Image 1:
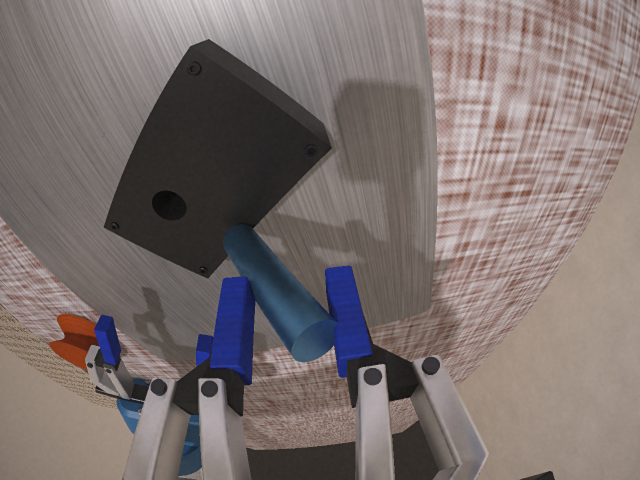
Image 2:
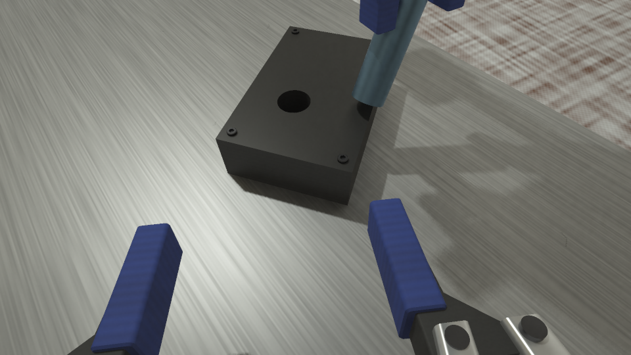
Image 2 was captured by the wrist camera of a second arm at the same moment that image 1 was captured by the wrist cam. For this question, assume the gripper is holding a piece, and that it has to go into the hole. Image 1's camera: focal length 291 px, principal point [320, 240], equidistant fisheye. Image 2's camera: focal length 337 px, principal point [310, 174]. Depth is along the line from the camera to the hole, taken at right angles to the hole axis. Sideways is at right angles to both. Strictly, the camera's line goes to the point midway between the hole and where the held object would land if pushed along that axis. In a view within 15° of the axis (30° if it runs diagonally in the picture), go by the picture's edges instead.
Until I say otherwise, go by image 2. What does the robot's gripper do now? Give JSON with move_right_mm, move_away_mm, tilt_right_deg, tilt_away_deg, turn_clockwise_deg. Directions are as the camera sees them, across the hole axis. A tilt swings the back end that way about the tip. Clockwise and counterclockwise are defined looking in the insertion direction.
{"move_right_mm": -34.6, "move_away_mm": 2.9, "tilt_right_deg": -16, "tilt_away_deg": -24, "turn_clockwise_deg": 0}
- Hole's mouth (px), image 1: [168, 206]
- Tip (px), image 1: [239, 240]
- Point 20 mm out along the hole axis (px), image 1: [155, 238]
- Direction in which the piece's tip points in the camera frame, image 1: [-0.52, -0.42, 0.74]
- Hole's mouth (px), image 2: [293, 101]
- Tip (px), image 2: [367, 99]
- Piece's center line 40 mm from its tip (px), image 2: [403, 7]
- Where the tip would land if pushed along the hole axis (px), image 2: [366, 107]
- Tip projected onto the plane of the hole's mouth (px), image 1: [240, 233]
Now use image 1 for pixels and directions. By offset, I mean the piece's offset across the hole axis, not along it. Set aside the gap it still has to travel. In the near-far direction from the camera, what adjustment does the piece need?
Move it nearer the camera.
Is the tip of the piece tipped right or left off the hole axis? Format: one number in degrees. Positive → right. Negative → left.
-17
